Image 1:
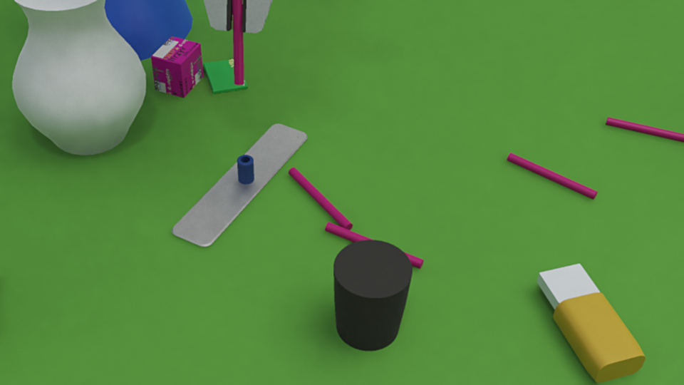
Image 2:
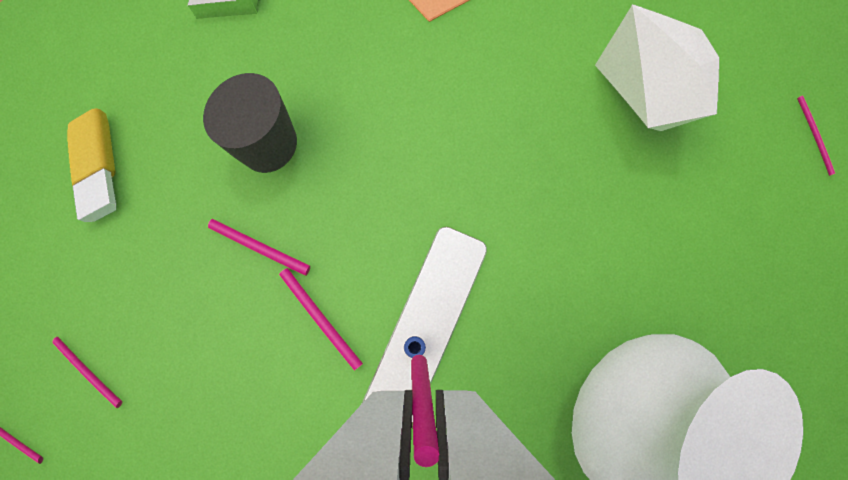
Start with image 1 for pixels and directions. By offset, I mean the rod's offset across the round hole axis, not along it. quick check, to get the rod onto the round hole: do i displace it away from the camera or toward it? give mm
toward the camera, 2.3 mm
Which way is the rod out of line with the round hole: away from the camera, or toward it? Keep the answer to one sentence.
It is out of line away from the camera.
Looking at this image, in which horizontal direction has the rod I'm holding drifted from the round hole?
To the left.
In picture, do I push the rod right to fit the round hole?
Yes
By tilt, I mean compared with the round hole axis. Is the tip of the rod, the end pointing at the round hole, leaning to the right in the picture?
No
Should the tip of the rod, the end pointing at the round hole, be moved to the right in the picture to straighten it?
Yes
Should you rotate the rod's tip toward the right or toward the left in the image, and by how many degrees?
Toward the right, 2°
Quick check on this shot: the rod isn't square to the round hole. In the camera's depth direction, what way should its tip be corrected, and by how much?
Away from the camera, 16°
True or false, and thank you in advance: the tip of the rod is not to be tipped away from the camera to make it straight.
False
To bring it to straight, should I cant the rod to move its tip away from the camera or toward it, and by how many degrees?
Tip away from the camera, 16°
